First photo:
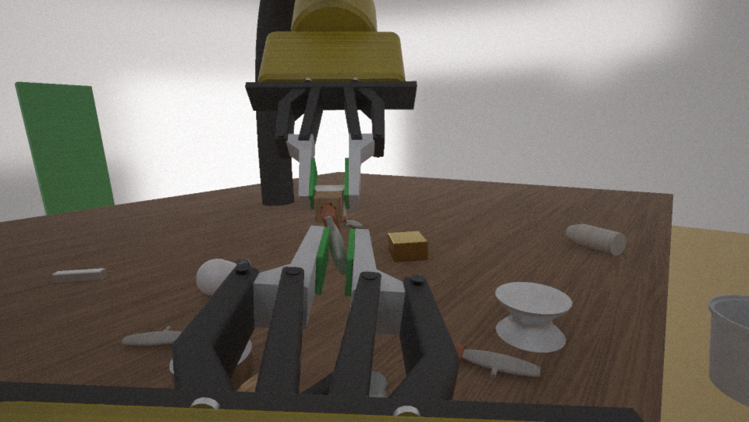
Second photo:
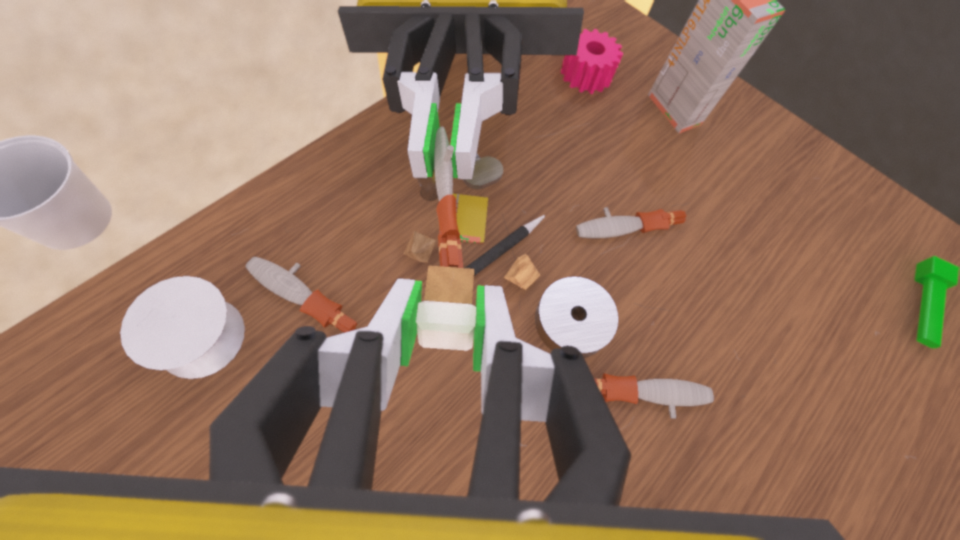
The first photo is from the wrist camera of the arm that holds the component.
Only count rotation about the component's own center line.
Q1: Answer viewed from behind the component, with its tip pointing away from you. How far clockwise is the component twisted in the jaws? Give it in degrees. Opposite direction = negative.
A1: -18
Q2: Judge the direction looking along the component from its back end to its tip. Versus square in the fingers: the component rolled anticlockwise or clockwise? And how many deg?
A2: Anticlockwise, 18 degrees
